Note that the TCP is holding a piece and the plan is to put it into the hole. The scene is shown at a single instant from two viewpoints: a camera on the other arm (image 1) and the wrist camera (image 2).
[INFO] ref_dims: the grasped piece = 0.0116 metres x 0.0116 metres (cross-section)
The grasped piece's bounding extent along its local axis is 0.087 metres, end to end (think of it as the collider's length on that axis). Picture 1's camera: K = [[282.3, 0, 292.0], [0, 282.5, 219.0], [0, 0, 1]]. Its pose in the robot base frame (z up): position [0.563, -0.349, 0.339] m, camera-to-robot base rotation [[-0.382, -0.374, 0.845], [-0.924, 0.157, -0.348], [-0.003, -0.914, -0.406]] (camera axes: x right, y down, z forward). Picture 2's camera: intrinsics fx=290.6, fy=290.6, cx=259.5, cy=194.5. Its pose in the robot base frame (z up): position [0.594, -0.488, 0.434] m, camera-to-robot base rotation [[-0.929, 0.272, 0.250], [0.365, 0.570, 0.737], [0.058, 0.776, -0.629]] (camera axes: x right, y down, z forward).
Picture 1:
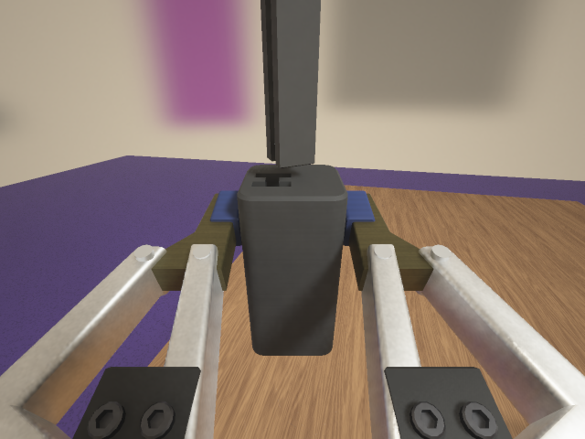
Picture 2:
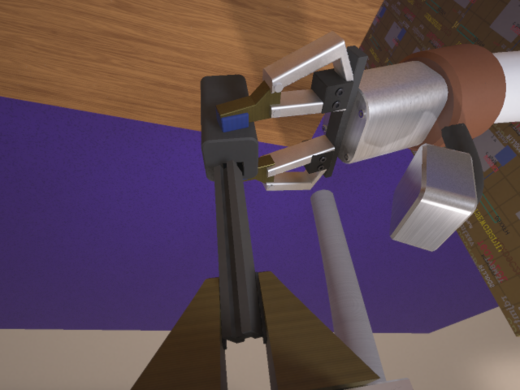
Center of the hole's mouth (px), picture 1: [272, 179]
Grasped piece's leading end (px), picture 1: [290, 161]
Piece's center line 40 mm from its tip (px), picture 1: [289, 7]
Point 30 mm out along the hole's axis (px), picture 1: [268, 73]
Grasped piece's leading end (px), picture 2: [228, 169]
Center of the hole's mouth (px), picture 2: [233, 169]
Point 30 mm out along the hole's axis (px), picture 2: [238, 211]
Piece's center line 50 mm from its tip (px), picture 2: [235, 248]
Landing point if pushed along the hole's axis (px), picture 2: [227, 163]
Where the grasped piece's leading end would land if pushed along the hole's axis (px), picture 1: [290, 175]
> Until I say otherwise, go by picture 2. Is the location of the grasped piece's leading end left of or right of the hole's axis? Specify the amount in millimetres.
Left, 3.3 mm
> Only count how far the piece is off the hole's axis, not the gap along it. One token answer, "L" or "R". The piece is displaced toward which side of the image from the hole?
L
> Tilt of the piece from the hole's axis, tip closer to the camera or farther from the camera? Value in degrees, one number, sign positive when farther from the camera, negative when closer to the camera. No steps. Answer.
0
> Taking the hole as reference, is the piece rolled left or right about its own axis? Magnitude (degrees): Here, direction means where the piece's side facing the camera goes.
Left, 24 deg
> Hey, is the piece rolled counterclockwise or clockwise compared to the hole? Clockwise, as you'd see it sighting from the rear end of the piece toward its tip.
Counterclockwise
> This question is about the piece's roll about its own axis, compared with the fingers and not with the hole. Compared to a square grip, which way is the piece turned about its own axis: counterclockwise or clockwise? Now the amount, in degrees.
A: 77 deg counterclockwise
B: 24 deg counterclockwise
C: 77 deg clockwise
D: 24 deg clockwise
B
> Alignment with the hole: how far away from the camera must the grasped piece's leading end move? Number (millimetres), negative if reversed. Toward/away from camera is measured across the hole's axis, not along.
5.8
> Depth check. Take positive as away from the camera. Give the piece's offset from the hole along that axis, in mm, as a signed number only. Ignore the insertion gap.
-5.8
